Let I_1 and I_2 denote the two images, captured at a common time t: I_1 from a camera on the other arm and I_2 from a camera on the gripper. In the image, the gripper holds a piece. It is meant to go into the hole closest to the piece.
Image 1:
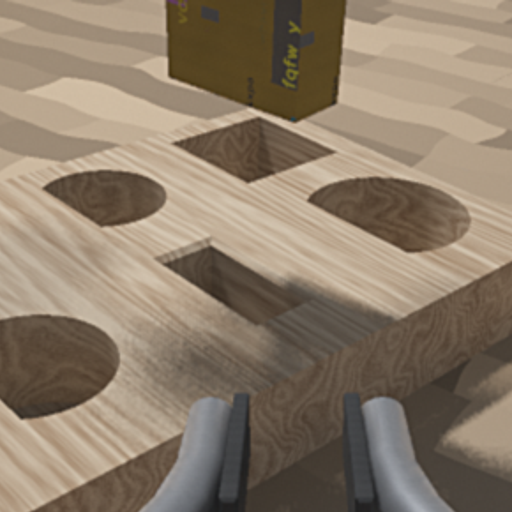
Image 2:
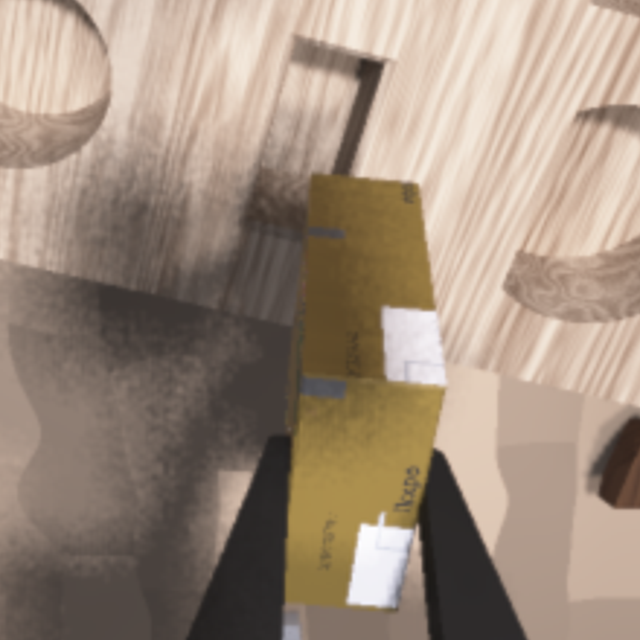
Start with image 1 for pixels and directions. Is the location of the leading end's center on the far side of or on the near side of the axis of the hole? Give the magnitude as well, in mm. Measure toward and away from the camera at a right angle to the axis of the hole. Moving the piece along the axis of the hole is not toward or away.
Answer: 5 mm to the far side
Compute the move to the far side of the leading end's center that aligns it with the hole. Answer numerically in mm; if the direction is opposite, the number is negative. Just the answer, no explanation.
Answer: -5
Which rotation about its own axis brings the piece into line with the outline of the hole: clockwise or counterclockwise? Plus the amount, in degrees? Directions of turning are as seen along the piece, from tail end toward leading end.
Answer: 9 degrees clockwise
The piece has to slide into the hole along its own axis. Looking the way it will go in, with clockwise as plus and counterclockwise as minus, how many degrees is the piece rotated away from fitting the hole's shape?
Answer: -9°
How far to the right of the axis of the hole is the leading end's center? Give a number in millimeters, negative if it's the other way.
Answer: 5
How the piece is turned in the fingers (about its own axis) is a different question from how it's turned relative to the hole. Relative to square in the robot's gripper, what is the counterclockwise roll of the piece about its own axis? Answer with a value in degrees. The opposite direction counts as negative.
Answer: 0
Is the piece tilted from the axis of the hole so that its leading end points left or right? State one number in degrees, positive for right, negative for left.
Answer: -1
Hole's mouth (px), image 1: [232, 277]
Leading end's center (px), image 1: [251, 91]
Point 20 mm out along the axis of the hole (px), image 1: [232, 218]
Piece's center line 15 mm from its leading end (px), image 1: [253, 34]
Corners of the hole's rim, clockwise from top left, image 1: [160, 258], [211, 239], [307, 297], [256, 320]
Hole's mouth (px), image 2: [313, 148]
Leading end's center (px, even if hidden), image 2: [349, 282]
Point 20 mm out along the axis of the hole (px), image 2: [312, 188]
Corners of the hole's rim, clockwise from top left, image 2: [295, 43], [385, 66], [328, 242], [246, 222]
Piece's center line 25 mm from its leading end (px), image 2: [351, 364]
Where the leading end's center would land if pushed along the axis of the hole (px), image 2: [344, 154]
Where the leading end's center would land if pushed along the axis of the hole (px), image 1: [249, 269]
